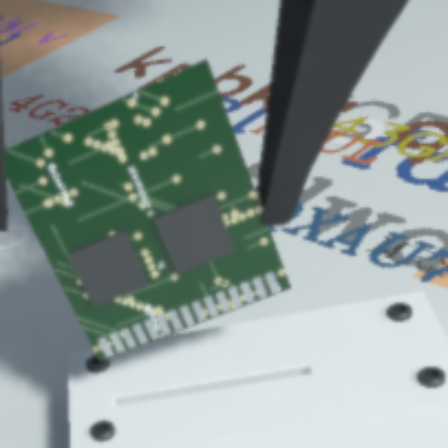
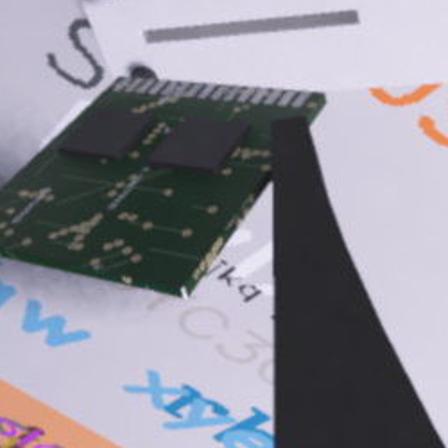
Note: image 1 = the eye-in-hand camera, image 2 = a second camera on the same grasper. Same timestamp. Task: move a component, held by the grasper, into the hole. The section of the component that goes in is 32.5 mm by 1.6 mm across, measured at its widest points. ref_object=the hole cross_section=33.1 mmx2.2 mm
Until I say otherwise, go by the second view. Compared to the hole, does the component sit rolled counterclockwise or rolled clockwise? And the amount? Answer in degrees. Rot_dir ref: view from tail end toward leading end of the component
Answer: 0°
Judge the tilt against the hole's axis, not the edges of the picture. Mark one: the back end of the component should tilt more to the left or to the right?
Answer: right
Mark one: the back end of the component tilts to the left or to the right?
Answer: left
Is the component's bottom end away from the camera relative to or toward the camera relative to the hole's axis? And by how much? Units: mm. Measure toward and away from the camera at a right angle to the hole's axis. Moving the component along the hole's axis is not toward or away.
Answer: Away, 1.0 mm
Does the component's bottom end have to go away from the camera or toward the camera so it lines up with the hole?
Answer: Toward
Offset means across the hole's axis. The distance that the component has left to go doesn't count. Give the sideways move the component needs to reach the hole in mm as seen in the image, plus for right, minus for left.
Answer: +1.1 mm
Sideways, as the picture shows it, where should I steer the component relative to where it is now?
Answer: Further right
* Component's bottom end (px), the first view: (193, 324)
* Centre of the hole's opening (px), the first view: (210, 385)
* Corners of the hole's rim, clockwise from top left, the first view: (113, 397), (307, 364), (310, 373), (114, 405)
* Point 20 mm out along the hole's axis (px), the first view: (197, 288)
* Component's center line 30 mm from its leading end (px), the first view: (119, 156)
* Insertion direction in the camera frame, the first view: [0.20, 0.74, 0.64]
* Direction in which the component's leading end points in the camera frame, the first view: [0.42, 0.77, 0.48]
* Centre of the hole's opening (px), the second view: (245, 27)
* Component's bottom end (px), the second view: (217, 87)
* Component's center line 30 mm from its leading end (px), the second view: (96, 223)
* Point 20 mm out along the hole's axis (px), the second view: (216, 116)
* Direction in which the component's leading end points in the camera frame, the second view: [0.47, -0.53, 0.70]
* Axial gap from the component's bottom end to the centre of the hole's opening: 13.5 mm
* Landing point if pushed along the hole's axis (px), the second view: (236, 29)
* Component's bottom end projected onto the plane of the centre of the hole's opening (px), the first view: (202, 387)
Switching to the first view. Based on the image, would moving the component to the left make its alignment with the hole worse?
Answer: Yes
